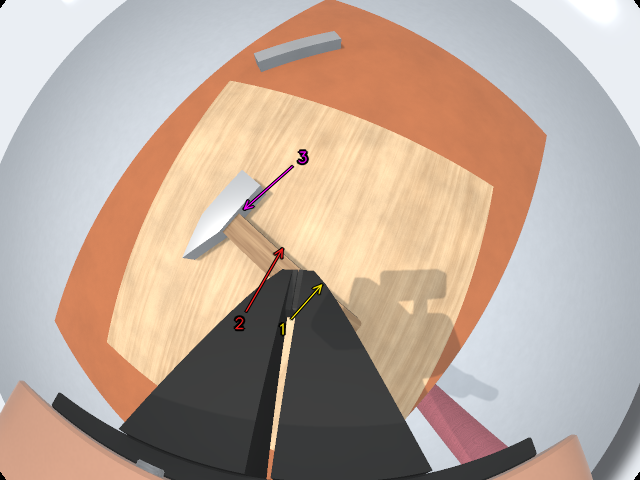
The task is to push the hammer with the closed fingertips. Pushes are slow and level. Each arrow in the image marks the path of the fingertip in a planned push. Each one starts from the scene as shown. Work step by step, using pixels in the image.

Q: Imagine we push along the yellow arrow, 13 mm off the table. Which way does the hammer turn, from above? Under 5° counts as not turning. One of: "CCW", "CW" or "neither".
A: Center of mass: (231, 218)
Path: (291, 318) to (321, 285)
Looking along the push, its line passes 120 mm right of the center of mass.
Pushing on the right turns it counterclockwise.
Answer: CCW

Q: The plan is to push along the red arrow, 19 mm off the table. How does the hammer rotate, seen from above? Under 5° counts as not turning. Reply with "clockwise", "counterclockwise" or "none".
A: Center of mass: (231, 218)
Path: (246, 311) to (282, 249)
Looking along the push, its line passes 67 mm right of the center of mass.
Pushing on the right turns it counterclockwise.
Answer: counterclockwise
